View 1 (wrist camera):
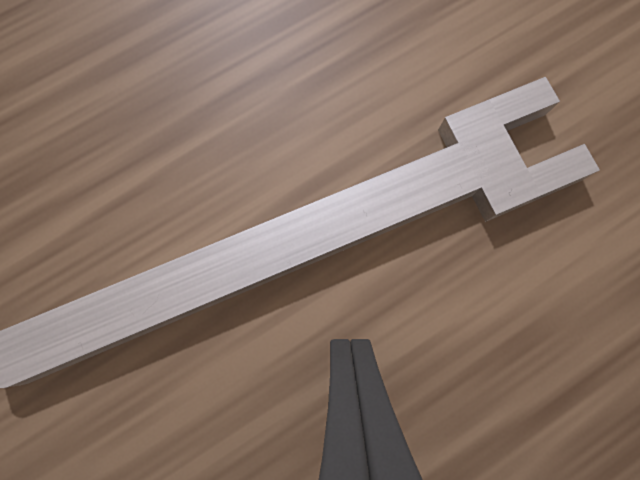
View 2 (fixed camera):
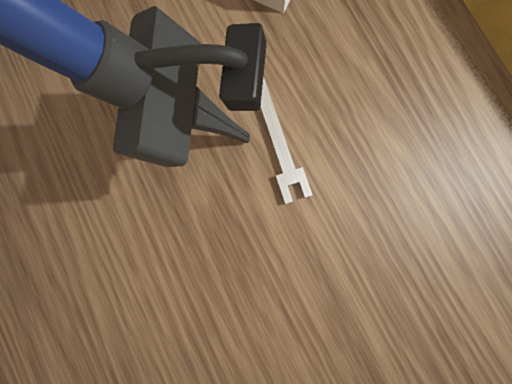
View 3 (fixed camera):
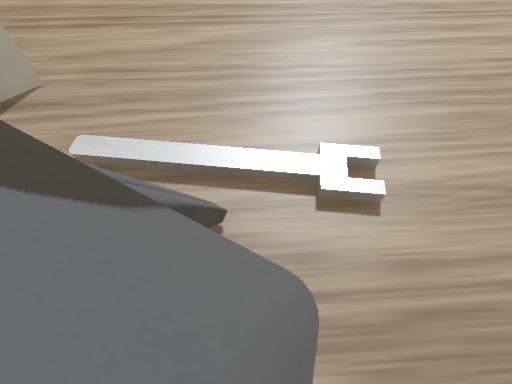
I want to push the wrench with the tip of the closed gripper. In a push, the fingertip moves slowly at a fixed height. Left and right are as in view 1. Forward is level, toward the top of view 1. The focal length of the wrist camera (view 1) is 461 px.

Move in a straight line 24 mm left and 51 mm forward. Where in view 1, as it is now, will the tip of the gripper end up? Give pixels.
(277, 190)

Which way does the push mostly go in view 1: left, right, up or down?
up

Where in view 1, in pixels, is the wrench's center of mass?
(323, 229)

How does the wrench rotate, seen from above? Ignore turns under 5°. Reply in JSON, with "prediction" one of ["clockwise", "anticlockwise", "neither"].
{"prediction": "clockwise"}

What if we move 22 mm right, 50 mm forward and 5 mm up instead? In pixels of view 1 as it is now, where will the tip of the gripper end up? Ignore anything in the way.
(415, 190)

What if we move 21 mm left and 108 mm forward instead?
(287, 41)

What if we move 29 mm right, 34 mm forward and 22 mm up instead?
(455, 226)
